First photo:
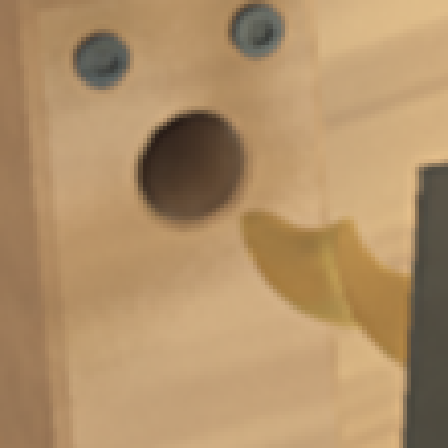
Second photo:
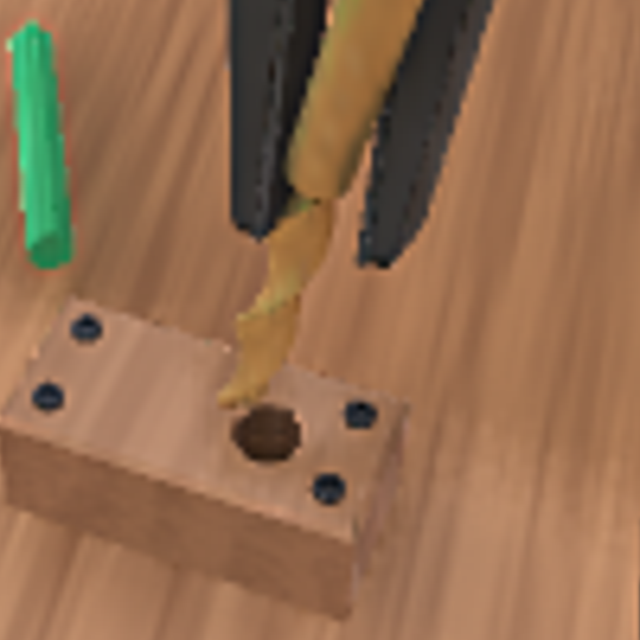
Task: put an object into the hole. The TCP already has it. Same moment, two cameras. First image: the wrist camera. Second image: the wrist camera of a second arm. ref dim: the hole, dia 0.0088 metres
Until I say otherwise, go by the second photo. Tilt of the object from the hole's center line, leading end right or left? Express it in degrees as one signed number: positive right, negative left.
-10
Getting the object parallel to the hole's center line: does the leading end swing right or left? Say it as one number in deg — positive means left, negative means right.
-10
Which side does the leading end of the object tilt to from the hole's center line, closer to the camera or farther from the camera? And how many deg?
farther, 4°
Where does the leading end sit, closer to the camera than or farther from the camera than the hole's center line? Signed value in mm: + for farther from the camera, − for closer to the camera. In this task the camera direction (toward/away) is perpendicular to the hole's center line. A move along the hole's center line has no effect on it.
-1.8
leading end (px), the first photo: (279, 241)
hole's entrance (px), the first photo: (193, 168)
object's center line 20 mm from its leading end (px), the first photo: (388, 294)
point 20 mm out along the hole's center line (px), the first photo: (290, 262)
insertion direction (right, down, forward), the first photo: [-0.41, -0.11, 0.90]
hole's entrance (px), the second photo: (268, 432)
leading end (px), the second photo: (242, 394)
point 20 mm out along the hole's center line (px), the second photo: (274, 335)
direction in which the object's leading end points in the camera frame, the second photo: [-0.12, 0.53, 0.84]
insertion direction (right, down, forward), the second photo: [0.04, 0.60, 0.80]
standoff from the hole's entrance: 10.3 mm
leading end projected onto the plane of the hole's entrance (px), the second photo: (240, 442)
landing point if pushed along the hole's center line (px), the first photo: (231, 195)
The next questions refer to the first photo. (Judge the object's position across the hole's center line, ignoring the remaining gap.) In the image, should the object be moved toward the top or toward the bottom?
Top
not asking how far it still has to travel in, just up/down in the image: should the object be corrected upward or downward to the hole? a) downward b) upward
b
